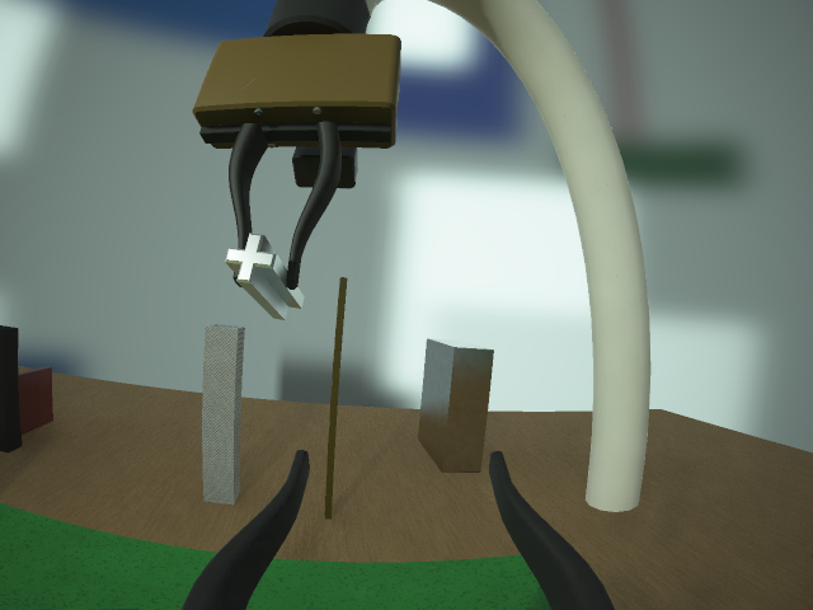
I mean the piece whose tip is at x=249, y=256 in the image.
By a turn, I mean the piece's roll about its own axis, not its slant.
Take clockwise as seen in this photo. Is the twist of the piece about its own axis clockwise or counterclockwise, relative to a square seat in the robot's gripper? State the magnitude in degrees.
6 deg clockwise

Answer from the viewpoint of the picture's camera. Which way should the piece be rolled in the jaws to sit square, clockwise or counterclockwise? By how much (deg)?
6 deg counterclockwise

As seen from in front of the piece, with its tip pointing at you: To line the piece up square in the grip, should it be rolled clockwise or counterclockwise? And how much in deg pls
6 deg counterclockwise
